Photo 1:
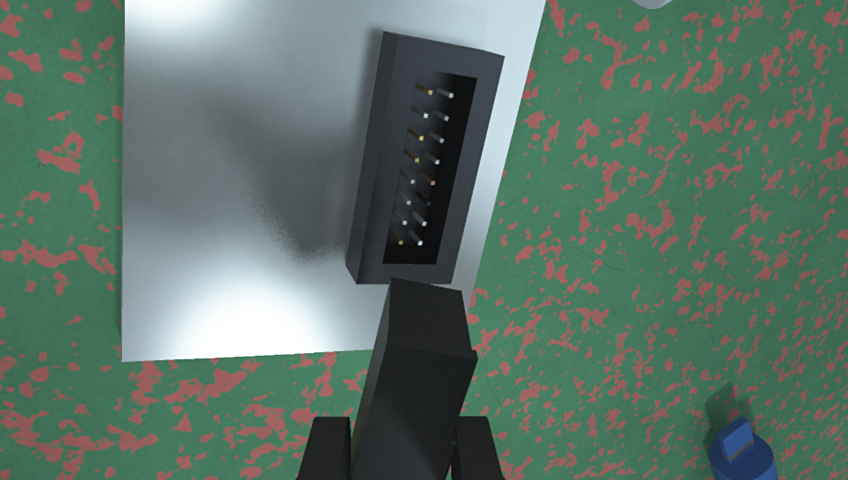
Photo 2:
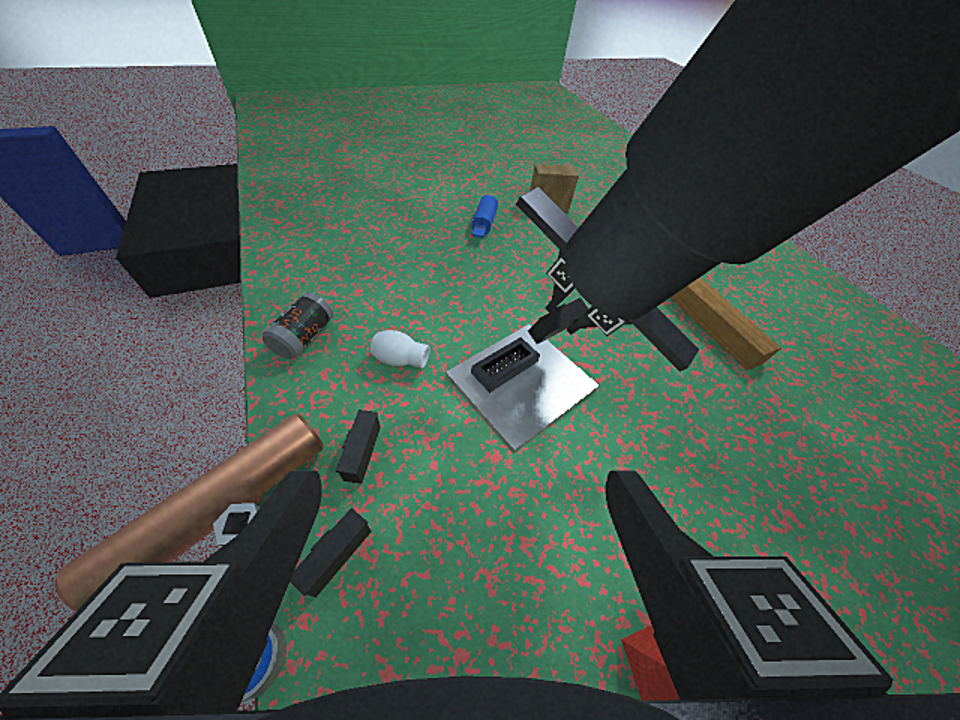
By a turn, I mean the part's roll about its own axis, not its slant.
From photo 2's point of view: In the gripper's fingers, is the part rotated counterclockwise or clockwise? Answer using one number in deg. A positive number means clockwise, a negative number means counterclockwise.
12
